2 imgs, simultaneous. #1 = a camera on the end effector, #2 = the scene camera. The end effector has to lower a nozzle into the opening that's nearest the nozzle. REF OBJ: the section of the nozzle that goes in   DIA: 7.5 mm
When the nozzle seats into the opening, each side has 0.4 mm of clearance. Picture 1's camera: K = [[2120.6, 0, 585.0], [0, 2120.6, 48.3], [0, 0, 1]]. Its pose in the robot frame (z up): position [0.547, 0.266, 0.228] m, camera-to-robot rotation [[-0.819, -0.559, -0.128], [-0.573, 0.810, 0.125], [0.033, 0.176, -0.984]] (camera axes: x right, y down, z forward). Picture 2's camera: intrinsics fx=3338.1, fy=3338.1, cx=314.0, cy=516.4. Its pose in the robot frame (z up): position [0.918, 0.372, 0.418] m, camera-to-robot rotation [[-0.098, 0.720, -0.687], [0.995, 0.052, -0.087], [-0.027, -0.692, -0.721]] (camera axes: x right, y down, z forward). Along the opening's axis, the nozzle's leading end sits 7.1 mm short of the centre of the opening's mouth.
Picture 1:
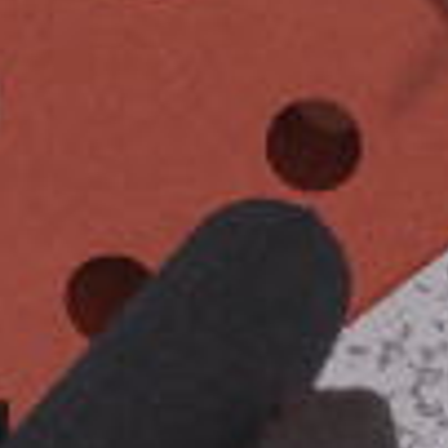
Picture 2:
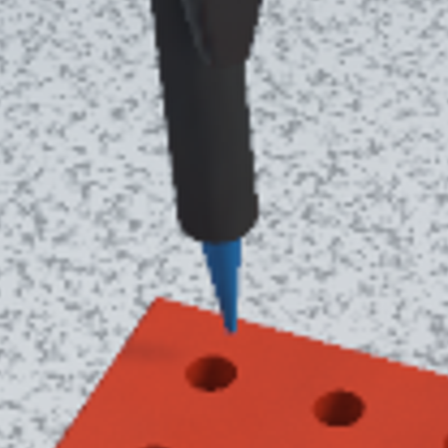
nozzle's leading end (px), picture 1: [310, 213]
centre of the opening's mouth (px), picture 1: [313, 146]
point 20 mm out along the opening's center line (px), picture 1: [289, 204]
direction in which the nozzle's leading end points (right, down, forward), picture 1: [0.00, -0.12, 0.99]
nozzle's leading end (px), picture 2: [231, 330]
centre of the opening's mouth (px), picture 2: [211, 373]
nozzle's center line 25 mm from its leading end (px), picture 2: [218, 217]
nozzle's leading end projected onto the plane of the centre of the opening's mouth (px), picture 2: [233, 363]
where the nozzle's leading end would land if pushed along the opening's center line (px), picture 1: [318, 193]
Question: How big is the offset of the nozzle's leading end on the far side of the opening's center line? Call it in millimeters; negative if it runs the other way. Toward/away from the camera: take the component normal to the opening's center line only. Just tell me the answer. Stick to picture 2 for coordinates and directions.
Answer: +2
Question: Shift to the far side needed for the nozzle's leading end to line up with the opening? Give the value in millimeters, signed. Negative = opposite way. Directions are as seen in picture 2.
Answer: -2
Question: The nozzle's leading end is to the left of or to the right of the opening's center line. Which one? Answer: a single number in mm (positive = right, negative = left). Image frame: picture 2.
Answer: +4
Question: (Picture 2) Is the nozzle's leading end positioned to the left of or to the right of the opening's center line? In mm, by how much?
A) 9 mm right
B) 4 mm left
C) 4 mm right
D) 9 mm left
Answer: C
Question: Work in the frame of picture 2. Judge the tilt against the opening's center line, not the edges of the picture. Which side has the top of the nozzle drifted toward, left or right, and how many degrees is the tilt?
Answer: Left, 2°
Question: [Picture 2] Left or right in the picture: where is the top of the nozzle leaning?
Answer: Left
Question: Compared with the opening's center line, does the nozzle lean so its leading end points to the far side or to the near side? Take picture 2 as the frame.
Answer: far side
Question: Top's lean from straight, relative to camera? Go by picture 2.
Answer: 3° toward the camera.
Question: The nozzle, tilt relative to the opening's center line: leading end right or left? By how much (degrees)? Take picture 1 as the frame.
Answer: right, 2°
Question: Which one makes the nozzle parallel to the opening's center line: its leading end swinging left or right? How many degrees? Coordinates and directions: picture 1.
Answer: left, 2°
